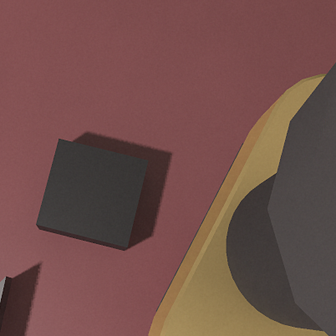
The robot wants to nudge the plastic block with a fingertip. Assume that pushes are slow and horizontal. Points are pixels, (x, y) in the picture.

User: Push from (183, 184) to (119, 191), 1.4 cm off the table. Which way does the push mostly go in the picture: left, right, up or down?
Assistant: left

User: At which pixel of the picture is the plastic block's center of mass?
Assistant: (92, 195)

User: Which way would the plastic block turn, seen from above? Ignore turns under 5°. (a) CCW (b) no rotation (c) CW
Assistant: b
